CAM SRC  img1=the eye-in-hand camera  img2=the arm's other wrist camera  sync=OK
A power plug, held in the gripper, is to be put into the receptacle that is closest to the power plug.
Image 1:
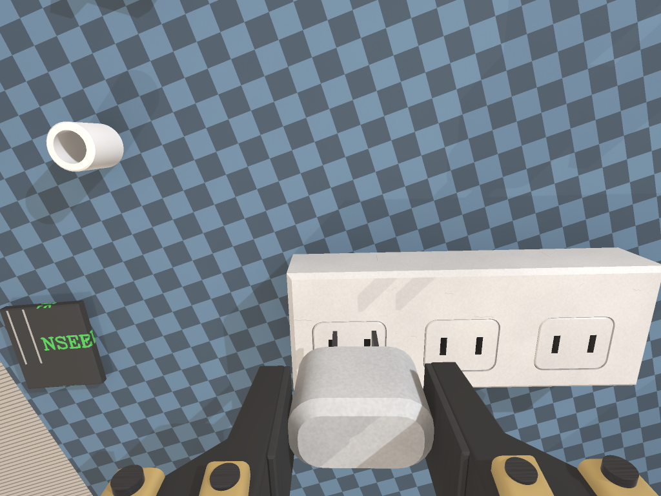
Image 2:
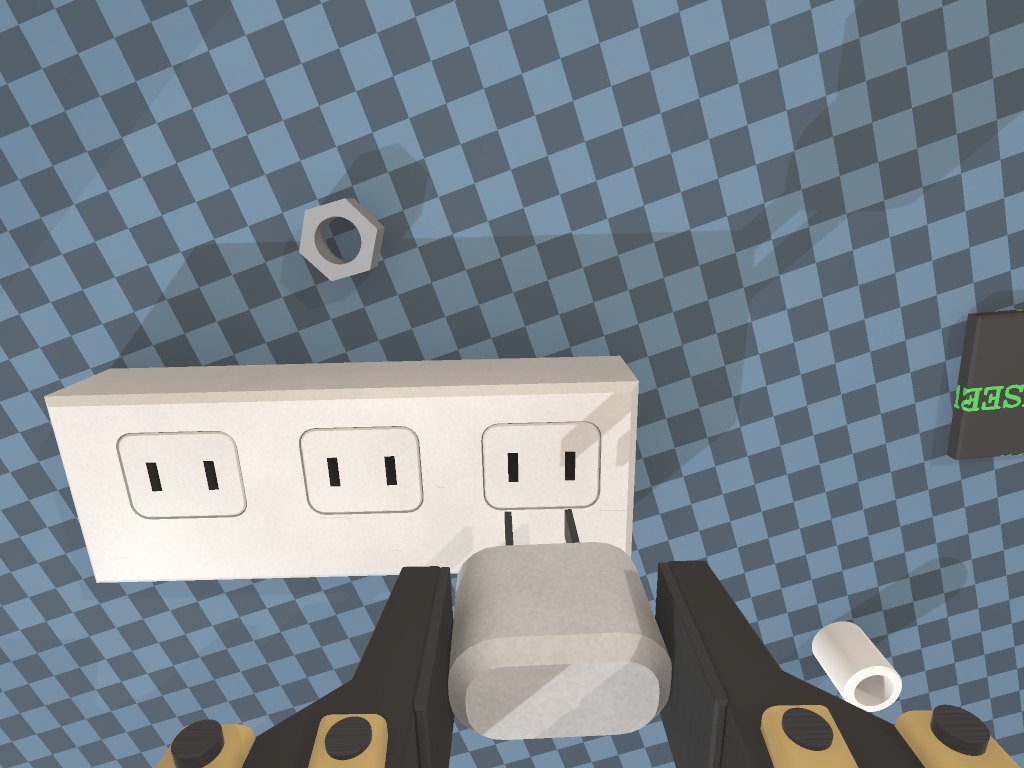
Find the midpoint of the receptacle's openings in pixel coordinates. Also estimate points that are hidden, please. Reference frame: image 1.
[349, 348]
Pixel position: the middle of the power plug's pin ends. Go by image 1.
[354, 338]
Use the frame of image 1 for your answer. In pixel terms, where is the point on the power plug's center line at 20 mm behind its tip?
[356, 374]
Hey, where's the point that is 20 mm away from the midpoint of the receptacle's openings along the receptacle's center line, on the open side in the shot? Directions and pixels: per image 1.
[352, 383]
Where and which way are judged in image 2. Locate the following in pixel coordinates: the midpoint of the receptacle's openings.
[541, 466]
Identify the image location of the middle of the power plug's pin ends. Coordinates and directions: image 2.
[538, 522]
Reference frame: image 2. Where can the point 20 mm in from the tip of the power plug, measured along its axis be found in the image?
[546, 583]
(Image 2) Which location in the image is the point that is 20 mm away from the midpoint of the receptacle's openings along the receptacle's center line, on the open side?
[547, 512]
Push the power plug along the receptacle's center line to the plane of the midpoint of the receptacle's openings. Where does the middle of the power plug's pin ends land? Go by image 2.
[536, 502]
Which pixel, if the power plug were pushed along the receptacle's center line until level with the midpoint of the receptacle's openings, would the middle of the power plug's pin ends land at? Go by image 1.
[353, 326]
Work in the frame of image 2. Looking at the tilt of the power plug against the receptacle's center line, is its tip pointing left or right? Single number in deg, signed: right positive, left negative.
-1
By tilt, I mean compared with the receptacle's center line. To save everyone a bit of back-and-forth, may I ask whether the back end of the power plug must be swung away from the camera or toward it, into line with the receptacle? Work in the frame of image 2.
Toward
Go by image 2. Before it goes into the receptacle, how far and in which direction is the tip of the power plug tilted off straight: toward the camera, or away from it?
2° toward the camera
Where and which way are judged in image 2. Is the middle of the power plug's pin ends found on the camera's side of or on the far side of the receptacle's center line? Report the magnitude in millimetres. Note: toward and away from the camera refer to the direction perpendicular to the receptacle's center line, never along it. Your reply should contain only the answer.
8.6 mm to the far side
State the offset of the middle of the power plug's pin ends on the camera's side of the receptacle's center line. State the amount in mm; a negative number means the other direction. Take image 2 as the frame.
-8.6
